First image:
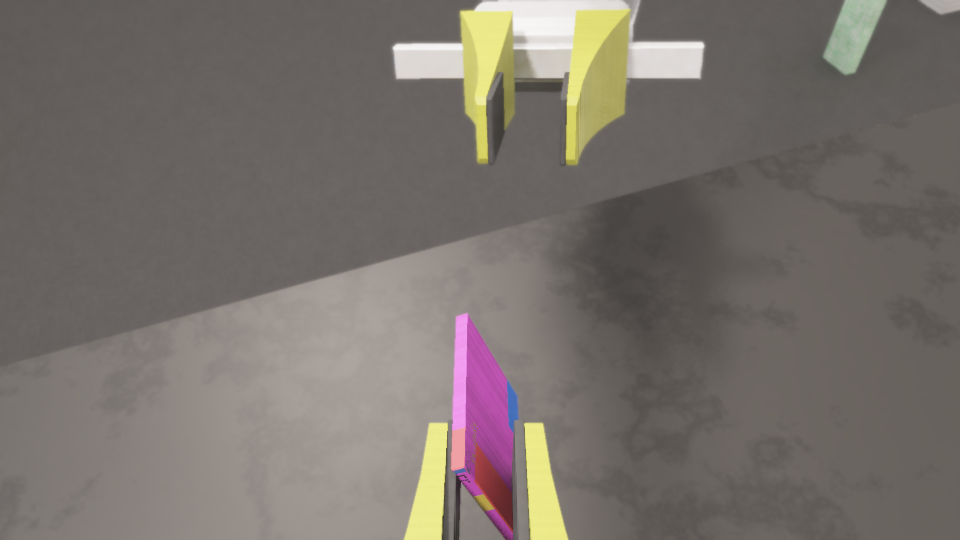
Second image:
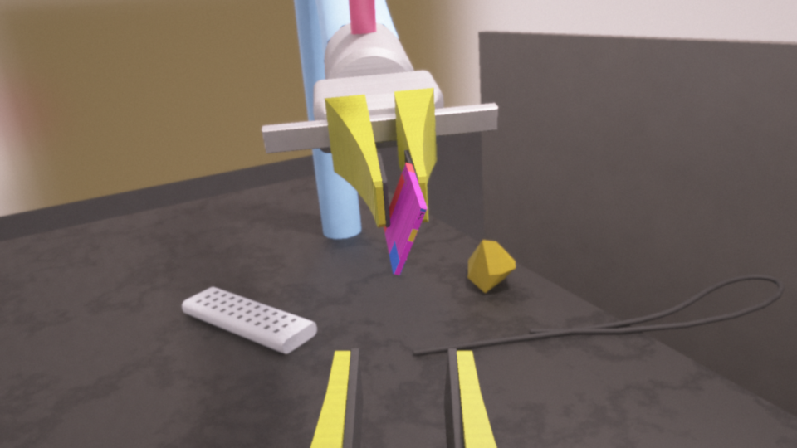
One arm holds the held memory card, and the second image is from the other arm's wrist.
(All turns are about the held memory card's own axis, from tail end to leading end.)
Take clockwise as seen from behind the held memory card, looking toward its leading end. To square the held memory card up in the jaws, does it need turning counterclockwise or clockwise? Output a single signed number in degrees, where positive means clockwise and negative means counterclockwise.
23
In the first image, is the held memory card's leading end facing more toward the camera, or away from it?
Away
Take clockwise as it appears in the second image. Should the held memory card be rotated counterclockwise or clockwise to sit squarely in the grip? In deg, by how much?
Counterclockwise, 23°
